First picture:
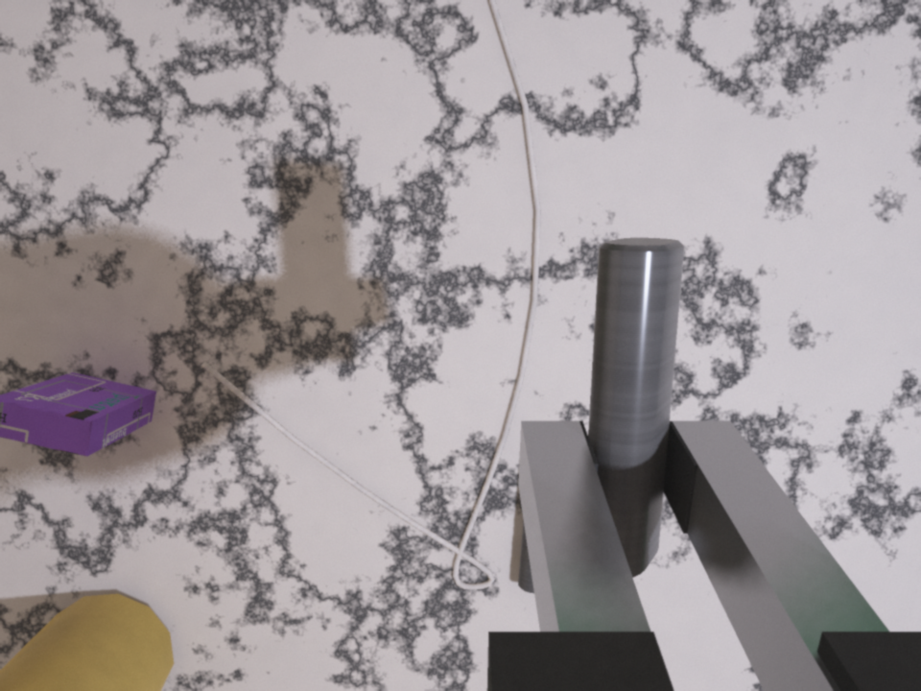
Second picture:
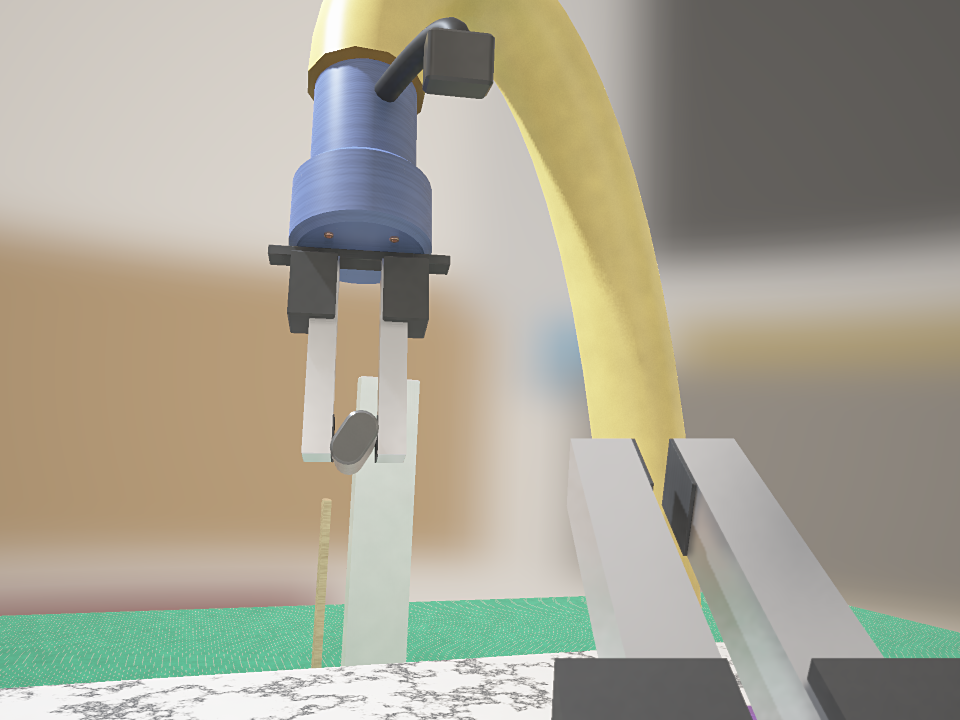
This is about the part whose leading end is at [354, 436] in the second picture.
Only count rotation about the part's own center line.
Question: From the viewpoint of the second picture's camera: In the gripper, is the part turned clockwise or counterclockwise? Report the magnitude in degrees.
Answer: 32° clockwise
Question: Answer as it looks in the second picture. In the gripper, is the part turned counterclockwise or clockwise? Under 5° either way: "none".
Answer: Clockwise
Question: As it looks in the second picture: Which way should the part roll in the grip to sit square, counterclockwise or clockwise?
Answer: Counterclockwise
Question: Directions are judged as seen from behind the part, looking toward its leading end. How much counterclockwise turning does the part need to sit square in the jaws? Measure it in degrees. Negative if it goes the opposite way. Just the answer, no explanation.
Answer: -32
